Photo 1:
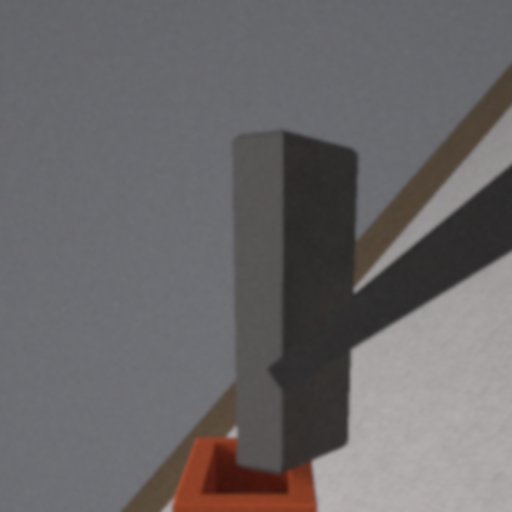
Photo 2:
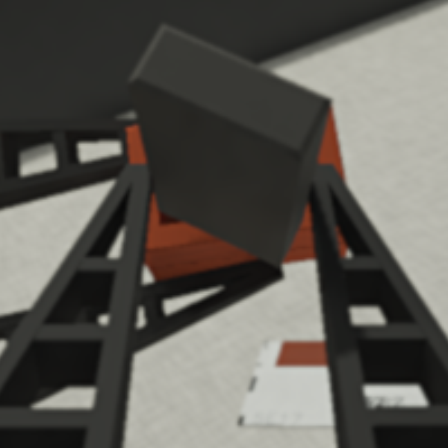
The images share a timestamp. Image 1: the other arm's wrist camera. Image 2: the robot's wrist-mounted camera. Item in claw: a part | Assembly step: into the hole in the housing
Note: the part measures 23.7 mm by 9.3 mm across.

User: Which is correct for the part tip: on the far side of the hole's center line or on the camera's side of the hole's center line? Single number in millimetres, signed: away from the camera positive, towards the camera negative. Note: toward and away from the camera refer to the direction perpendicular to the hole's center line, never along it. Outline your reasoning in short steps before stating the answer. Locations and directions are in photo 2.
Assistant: Photo 2: tip at [230, 217], hole at [237, 173]
Photo 1: tip at [295, 457], hole at [249, 466]
Let g be the gap along the axis, d the offset away from photo 2's camera, and s the offset to the right in photo 2
s ≈ -2.5 mm
In photo 2 it looks -7.3 mm out along the axis: 0.34 g + 0.94 d + 0.02 s = -7.3
In photo 1 it looks 1.5 mm out along the axis: 0.95 g + 0.32 s = 1.5
Solving: g = 2.4 mm, d = -8.6 mm
=> -8.6

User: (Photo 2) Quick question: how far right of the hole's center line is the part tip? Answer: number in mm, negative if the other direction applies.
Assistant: -2.5

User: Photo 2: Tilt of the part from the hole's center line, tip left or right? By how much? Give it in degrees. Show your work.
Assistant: Tip at [230, 217]
50 mm back along its center line: [230, 97]
If it were straight, that would be at [207, 100]
The difference has a component of 22.7 px right
At about 8.0 px/mm, that's 22.7 / 8.0 = 2.8 mm
Its rear end leans asin(2.8 / 50) = 3° that way, so its tip points left
=> Left, 3 deg

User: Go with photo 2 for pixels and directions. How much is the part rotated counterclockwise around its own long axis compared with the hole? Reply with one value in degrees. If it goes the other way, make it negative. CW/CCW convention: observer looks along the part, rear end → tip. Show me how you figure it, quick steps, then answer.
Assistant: Across its tip, its midline runs from [174, 190] to [287, 243]
Matched to the hole, that would run from [167, 224] to [292, 209]
So it's rolled about 33° clockwise
=> -33

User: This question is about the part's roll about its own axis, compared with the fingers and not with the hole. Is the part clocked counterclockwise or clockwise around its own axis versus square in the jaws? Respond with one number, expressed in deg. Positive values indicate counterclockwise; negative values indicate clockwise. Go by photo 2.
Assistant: -26

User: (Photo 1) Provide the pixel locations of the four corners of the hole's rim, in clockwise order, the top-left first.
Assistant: [214, 442], [289, 443], [291, 495], [200, 494]

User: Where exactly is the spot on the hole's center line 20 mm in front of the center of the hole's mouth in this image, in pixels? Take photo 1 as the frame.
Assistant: [247, 360]

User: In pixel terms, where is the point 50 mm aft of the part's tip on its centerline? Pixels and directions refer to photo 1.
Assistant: [298, 159]

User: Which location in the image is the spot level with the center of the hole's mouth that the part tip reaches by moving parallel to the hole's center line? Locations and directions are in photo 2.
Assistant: [231, 221]

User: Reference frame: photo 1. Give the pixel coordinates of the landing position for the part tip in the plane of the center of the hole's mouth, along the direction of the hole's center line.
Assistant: [295, 470]

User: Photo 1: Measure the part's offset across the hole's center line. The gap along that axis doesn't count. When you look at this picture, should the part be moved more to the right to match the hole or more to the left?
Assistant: left

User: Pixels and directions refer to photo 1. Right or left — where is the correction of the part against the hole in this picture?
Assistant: Left
